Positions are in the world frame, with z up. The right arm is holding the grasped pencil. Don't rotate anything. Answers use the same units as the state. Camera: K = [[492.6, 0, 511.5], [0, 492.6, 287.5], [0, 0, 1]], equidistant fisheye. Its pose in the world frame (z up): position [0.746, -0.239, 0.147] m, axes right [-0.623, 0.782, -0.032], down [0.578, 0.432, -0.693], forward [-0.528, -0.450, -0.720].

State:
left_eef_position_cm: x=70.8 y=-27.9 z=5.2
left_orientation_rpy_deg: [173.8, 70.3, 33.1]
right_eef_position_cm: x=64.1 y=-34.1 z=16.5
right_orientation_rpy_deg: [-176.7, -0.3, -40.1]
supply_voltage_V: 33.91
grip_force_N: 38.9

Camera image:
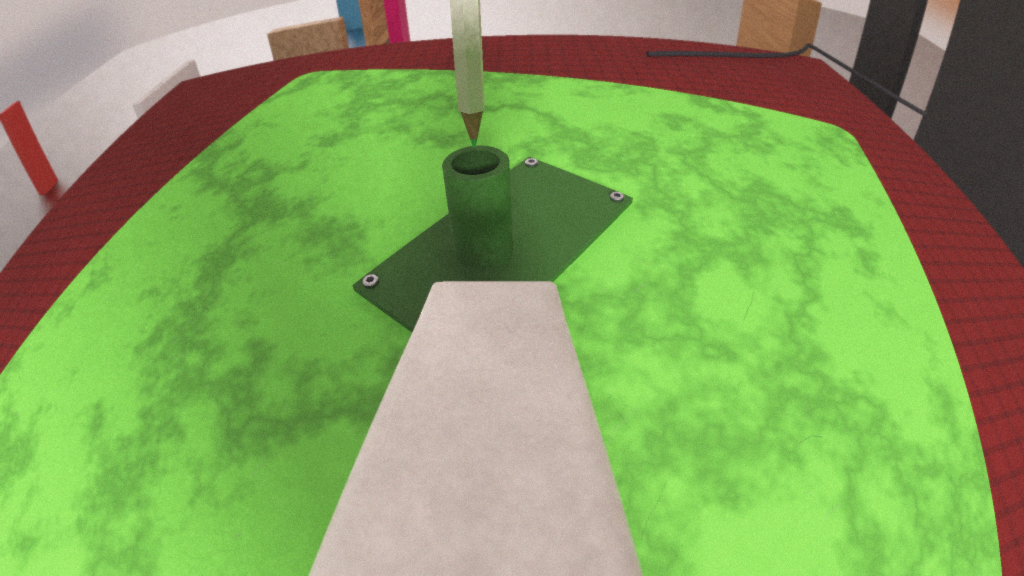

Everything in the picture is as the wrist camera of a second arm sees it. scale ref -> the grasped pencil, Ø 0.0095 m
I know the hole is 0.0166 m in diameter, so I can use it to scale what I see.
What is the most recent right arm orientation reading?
[-176.7, -0.3, -40.1]
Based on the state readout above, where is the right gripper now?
x=64.1 y=-34.1 z=16.5
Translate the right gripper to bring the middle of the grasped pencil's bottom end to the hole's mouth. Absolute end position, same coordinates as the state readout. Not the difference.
x=64.4 y=-33.8 z=16.2
